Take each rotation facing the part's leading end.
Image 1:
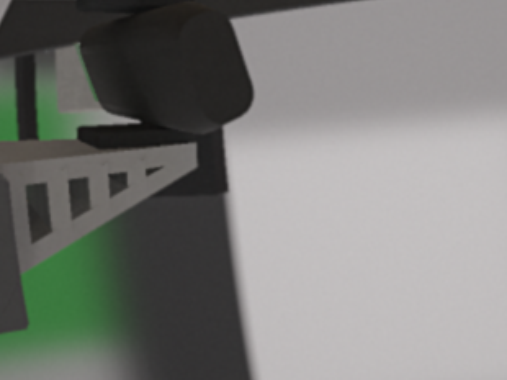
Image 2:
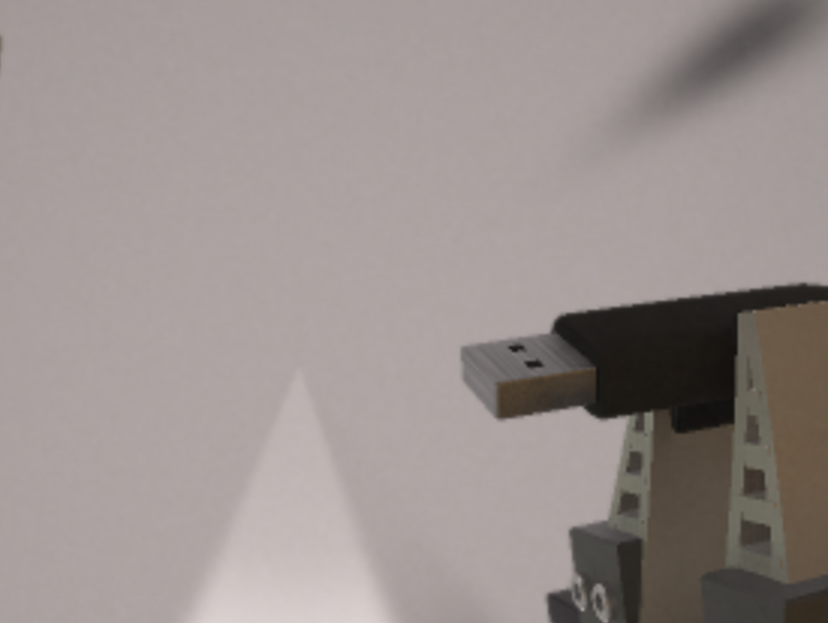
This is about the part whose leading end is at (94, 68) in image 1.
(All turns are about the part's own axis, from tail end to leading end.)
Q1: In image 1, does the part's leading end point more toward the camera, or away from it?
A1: Away

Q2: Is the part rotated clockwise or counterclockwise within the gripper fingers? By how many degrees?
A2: 22° clockwise

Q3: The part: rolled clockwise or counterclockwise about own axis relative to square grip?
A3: Clockwise
